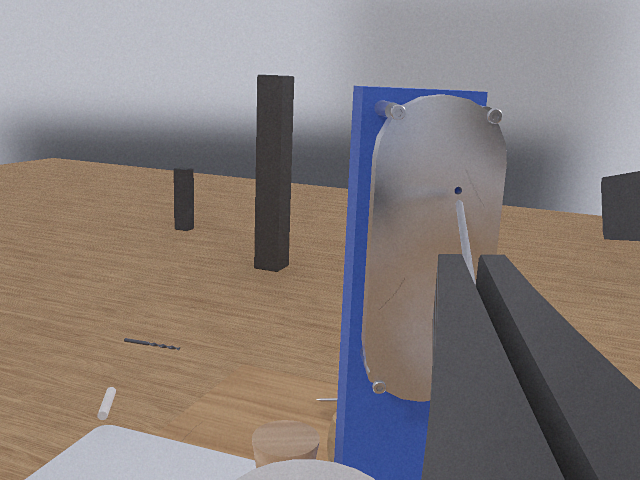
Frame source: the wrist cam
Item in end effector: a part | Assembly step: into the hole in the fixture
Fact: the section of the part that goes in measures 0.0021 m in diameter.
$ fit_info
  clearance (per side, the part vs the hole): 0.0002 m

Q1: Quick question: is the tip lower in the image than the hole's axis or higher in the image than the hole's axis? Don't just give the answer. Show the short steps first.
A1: Tip at (458, 200), hole at (458, 190)
Gap along the axis ≈ 5.8 mm
Pushed straight in, it lands at (453, 196)
Its miss has a component of 5.9 px down in the image
Scale that way ≈ 3.24 px/mm
Offset = 5.9 / 3.24 = 1.8 mm
=> lower
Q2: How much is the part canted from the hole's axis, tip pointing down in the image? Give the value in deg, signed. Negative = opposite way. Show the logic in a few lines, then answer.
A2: Tip at (458, 200)
30 mm back along its center line: (465, 242)
If it were straight, that would be at (492, 221)
The difference has a component of 21.8 px down in the image
At about 3.84 px/mm, that's 21.8 / 3.84 = 5.7 mm
Its rear end leans asin(5.7 / 30) = 11° that way, so its tip points up in the image
=> -11
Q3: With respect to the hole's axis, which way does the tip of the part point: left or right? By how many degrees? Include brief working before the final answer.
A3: Tip at (458, 200)
30 mm back along its center line: (465, 242)
If it were straight, that would be at (492, 221)
The difference has a component of 24.7 px left
At about 3.85 px/mm, that's 24.7 / 3.85 = 6.4 mm
Its rear end leans asin(6.4 / 30) = 12° that way, so its tip points right
=> 12 degrees right
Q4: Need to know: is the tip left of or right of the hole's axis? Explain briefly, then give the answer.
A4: Tip at (458, 200), hole at (458, 190)
Gap along the axis ≈ 5.8 mm
Pushed straight in, it lands at (453, 196)
Its miss has a component of 4.6 px left
Scale that way ≈ 3.21 px/mm
Offset = 4.6 / 3.21 = 1.4 mm
=> left
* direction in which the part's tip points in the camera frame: [0.13, -0.42, 0.90]
